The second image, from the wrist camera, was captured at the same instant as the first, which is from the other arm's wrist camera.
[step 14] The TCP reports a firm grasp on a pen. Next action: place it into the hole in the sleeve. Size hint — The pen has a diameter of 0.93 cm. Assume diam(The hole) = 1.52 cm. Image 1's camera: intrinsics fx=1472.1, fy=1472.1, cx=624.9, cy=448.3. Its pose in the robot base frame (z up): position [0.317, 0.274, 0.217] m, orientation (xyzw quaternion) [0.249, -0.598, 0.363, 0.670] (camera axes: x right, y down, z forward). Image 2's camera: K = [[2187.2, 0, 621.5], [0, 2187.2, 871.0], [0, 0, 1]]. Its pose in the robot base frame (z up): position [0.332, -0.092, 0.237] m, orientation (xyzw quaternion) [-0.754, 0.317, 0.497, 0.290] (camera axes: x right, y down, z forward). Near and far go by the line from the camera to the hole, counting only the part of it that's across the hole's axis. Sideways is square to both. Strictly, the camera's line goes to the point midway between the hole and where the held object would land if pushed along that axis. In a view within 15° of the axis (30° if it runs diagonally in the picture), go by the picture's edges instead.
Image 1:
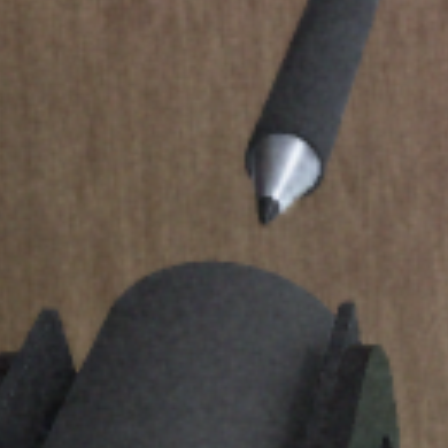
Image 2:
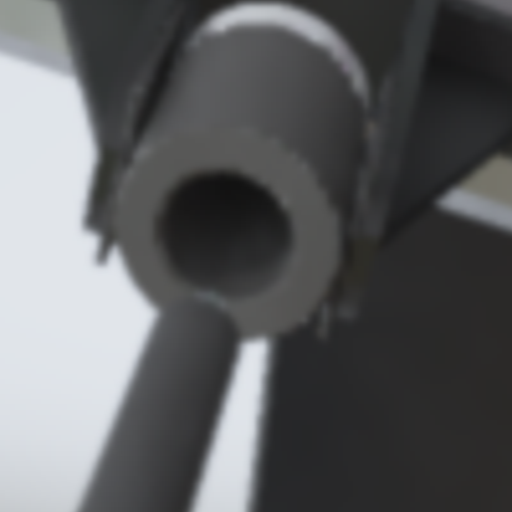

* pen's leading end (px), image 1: [263, 222]
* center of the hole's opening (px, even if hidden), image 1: [233, 371]
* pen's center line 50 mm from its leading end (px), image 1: [331, 35]
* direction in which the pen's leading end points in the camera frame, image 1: [0.01, 0.63, -0.78]
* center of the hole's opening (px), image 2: [227, 238]
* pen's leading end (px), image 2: [213, 292]
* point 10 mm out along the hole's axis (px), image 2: [215, 271]
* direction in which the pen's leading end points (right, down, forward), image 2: [-0.02, -0.59, 0.81]
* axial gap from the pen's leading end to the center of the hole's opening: 23.4 mm
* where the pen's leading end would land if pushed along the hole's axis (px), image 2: [240, 212]
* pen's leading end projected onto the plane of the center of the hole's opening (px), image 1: [219, 342]
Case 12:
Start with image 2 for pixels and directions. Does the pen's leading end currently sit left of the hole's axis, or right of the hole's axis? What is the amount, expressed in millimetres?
right, 0.5 mm
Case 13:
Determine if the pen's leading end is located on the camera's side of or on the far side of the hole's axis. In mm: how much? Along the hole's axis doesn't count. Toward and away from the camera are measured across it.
camera's side, 3.5 mm
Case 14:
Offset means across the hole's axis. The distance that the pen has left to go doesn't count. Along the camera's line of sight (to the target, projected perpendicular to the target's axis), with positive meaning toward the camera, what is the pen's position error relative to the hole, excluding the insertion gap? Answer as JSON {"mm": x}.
{"mm": 3.5}
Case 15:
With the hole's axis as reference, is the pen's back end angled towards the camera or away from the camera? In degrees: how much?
towards, 1 degree
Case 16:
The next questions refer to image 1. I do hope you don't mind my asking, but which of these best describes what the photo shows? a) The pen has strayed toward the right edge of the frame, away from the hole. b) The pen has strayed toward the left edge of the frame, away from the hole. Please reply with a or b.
b
